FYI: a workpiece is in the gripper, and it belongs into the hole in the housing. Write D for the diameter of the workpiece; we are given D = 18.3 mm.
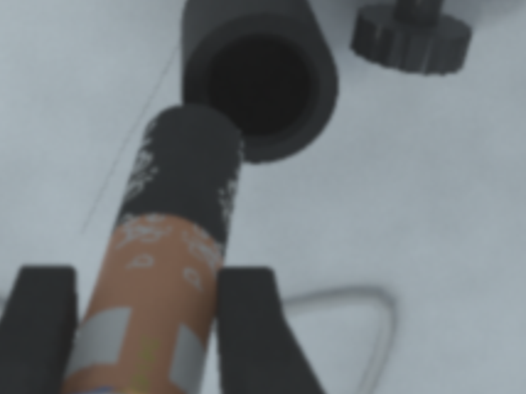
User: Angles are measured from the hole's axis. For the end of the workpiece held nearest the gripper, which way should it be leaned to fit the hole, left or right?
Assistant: right

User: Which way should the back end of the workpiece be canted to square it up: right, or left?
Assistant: It should be canted right.

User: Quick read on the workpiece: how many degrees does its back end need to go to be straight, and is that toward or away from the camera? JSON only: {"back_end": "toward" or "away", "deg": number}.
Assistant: {"back_end": "toward", "deg": 10}

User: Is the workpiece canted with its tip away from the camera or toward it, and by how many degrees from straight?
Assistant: Tip toward the camera, 10°

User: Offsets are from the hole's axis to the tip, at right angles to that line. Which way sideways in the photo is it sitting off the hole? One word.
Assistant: left

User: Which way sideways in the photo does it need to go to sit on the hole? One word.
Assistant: right

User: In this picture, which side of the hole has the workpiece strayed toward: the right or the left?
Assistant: It has strayed toward the left.

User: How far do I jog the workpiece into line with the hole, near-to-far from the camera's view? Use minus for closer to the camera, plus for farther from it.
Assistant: -5 mm

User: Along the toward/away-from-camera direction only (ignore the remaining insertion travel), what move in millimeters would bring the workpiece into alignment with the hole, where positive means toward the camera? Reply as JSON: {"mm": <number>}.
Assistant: {"mm": 5}
